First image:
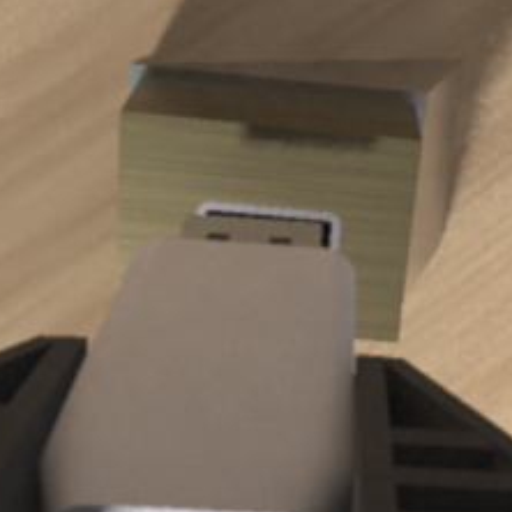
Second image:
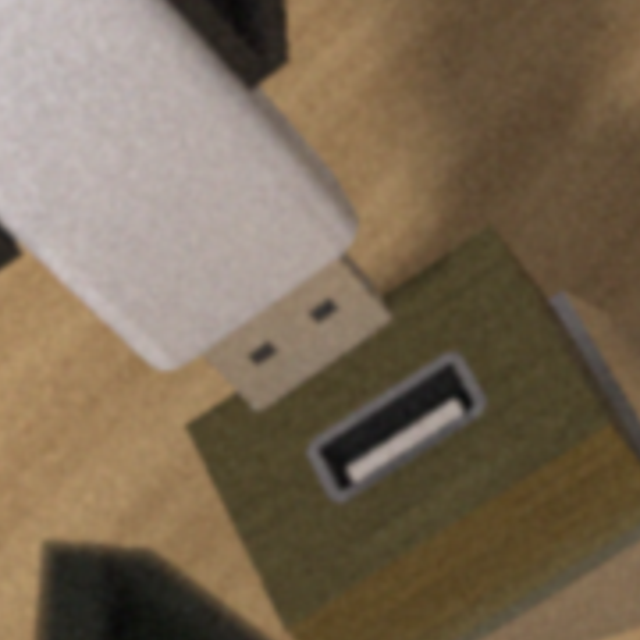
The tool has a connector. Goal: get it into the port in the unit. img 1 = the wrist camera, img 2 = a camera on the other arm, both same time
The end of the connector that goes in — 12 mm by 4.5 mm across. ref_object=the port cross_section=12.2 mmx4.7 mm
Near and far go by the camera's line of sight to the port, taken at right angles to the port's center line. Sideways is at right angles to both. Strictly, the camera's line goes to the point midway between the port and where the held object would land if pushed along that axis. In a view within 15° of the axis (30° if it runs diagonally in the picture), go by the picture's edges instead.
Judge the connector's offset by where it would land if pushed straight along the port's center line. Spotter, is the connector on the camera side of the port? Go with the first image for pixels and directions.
Yes

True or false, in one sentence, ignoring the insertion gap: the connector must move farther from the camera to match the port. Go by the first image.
True, it must move farther from the camera.

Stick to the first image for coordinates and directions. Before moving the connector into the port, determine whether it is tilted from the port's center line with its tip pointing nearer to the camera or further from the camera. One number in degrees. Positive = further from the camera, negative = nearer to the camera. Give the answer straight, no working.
0

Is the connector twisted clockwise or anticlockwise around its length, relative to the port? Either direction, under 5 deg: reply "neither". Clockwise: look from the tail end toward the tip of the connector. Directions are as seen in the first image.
neither

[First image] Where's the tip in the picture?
[253, 241]

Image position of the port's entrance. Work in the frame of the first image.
[267, 237]

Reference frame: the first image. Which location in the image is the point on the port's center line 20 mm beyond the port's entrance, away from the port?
[255, 318]

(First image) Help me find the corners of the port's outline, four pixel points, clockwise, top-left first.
[205, 208], [332, 220], [328, 266], [203, 254]

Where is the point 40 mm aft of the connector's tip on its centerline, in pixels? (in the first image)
[207, 458]

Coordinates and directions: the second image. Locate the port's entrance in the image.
[396, 427]

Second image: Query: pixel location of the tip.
[314, 345]

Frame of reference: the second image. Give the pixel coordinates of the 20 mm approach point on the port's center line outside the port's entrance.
[284, 305]

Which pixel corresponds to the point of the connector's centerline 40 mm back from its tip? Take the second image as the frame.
[45, 61]

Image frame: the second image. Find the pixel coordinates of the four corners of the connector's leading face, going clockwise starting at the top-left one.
[235, 370], [369, 277], [394, 319], [259, 413]

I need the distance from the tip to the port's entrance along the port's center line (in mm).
10 mm

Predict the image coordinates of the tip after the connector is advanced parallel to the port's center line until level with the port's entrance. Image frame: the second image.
[368, 404]

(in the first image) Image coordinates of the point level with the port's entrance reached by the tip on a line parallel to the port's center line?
[259, 206]
